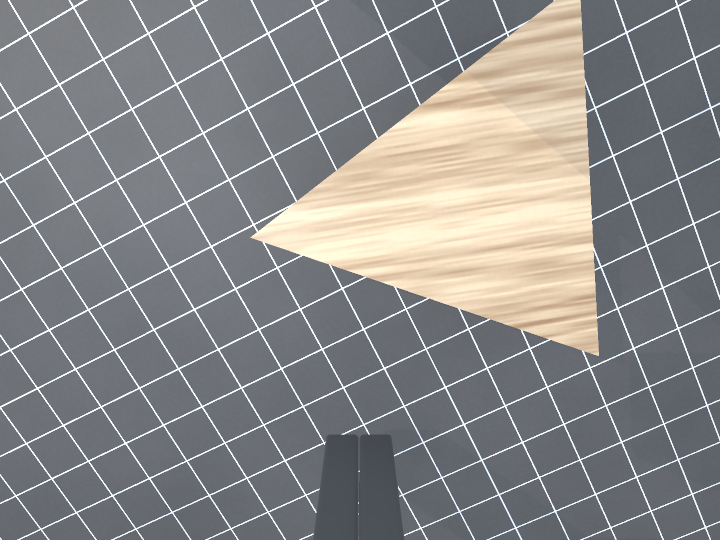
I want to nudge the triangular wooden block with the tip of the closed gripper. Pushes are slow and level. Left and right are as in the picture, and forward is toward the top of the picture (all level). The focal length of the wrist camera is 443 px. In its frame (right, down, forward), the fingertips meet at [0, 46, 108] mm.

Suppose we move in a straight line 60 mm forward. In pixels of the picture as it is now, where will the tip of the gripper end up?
[357, 213]

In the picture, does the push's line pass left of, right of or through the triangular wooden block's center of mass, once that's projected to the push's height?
Left of it

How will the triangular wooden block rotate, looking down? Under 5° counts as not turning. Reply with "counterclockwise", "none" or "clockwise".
clockwise

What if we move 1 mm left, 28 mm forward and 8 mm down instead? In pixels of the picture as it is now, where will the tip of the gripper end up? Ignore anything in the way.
[353, 339]
